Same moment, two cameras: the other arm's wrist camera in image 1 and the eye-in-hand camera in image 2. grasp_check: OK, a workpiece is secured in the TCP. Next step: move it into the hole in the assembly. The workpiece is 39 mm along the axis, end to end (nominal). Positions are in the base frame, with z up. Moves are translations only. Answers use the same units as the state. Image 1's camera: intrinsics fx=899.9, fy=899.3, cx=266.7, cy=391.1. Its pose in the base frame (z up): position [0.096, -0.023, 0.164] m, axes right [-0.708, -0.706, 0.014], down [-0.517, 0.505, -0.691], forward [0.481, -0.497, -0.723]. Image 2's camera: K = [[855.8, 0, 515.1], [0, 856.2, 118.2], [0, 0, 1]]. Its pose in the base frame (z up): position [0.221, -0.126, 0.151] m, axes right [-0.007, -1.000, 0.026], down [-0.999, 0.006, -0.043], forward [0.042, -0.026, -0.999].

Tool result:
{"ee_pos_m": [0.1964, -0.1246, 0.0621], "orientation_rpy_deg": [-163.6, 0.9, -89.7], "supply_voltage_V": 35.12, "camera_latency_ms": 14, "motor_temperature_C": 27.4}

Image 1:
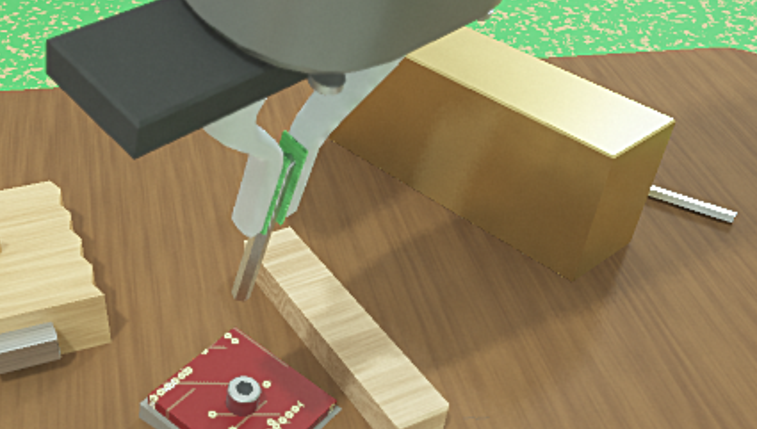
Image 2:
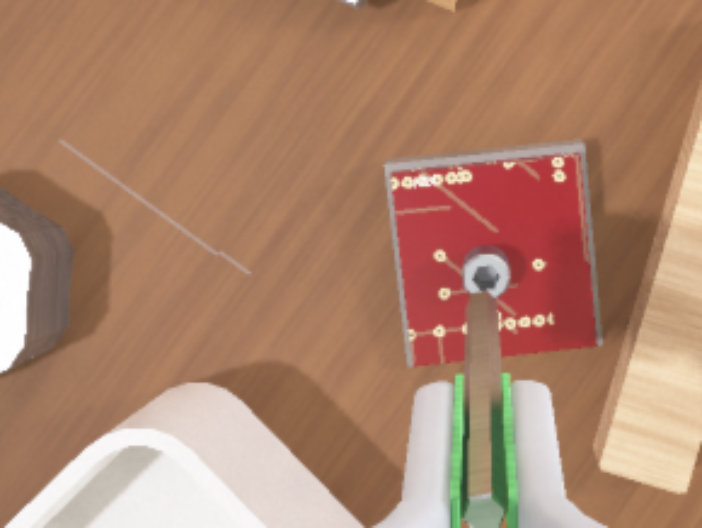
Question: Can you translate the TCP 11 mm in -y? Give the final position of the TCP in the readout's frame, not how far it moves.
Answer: [0.1964, -0.1356, 0.0621]

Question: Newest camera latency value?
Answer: 14 ms

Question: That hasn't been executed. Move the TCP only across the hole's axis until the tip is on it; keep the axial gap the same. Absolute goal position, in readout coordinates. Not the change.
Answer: [0.1914, -0.1253, 0.0613]
